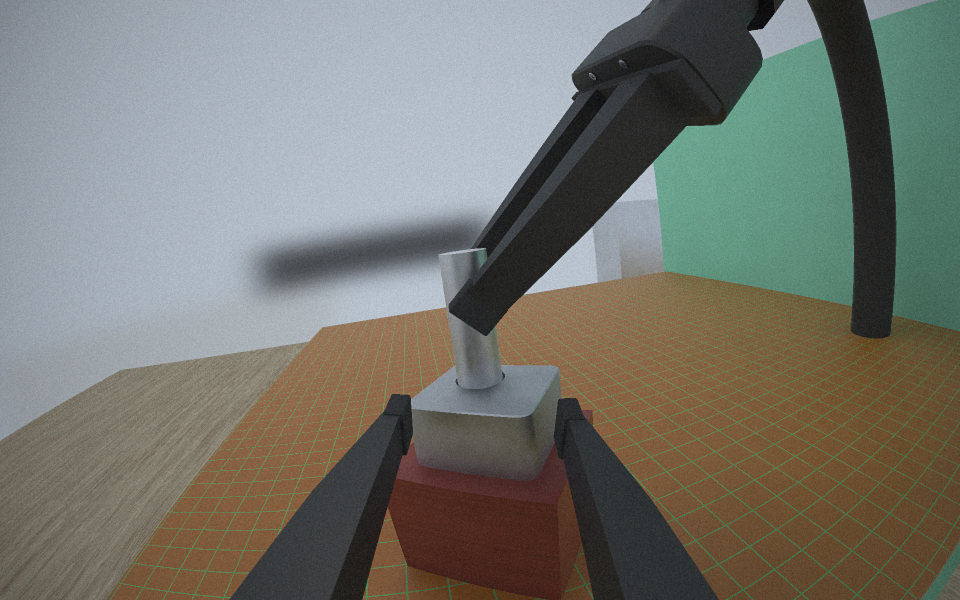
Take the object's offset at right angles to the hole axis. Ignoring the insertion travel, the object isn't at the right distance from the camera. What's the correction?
Move it farther from the camera.
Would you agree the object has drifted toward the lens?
Yes
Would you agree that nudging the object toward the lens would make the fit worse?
Yes
